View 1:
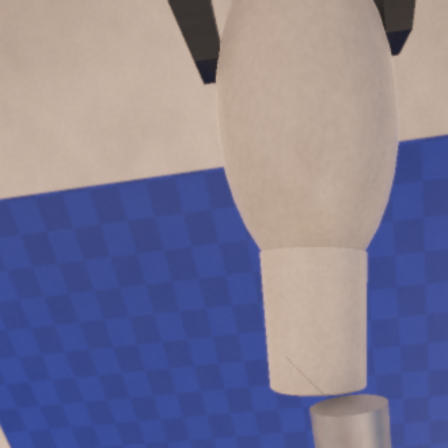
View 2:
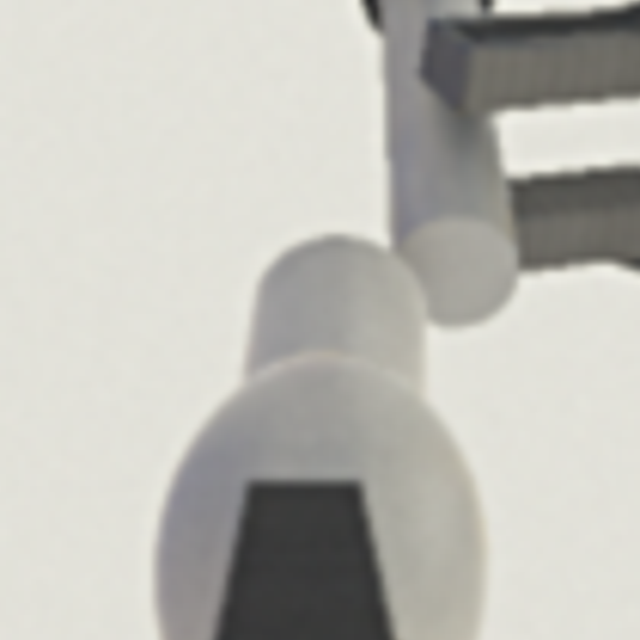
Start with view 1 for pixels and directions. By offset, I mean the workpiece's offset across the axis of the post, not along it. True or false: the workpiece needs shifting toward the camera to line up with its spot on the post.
True

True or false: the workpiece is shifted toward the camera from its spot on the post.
False

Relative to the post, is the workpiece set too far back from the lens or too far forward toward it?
Too far back from the lens, 10 mm.

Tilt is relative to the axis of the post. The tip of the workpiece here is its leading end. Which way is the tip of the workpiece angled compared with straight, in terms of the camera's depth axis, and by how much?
Toward the camera, 2.4°

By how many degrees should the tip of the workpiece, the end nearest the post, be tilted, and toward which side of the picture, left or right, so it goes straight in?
5.6° to the right

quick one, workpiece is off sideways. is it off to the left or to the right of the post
to the left

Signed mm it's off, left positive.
4 mm

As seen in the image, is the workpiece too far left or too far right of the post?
Too far left
